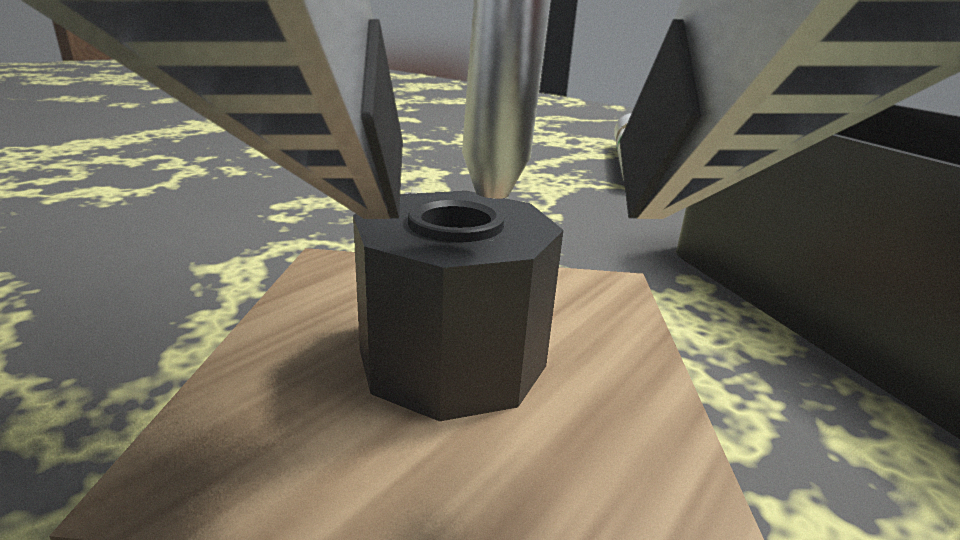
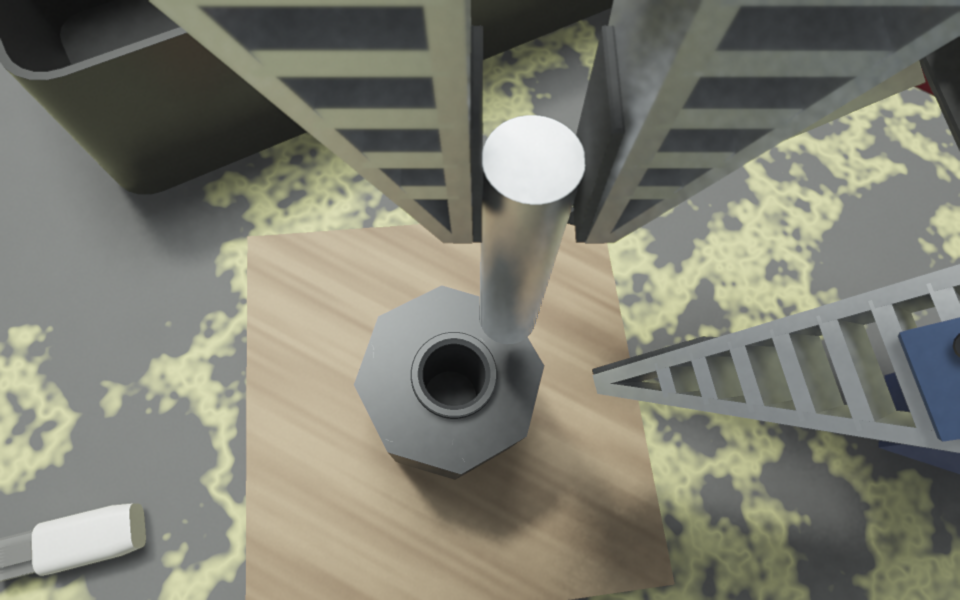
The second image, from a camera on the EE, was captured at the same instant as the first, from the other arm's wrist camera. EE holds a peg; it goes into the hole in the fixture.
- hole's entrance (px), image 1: (456, 212)
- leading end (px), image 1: (492, 194)
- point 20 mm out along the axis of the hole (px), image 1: (459, 129)
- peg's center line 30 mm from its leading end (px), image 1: (507, 39)
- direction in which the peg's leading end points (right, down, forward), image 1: [-0.08, 0.92, 0.38]
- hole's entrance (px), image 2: (454, 373)
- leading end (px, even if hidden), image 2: (506, 327)
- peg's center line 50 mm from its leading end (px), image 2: (519, 242)
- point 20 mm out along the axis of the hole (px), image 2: (457, 355)
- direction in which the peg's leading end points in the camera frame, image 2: [-0.01, 0.35, 0.94]
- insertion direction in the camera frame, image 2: [-0.08, 0.32, 0.94]
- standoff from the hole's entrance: 0.010 m
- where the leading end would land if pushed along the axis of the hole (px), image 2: (501, 337)
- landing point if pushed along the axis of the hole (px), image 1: (489, 237)
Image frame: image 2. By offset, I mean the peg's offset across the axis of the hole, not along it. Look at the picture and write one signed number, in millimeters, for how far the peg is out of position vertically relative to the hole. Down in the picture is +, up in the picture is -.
-10 mm
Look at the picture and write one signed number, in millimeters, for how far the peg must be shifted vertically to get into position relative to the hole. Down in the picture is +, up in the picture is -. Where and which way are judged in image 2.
+10 mm
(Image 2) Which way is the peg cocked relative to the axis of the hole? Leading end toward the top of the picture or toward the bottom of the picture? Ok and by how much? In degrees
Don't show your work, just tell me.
down, 2°
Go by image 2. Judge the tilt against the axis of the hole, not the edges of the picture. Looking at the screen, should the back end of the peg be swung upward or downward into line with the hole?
downward
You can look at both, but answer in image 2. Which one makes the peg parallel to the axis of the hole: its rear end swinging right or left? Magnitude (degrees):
right, 4°
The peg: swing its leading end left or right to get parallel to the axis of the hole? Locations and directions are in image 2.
left
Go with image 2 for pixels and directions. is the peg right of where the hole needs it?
yes
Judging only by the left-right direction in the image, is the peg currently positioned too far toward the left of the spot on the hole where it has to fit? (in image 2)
No
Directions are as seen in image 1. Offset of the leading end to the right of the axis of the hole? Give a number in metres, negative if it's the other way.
0.008
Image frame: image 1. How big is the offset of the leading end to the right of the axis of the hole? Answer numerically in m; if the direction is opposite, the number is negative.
0.008
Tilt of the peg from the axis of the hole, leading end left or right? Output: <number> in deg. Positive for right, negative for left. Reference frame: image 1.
-2
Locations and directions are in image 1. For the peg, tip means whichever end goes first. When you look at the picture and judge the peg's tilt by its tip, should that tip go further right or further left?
The tip should go further right.
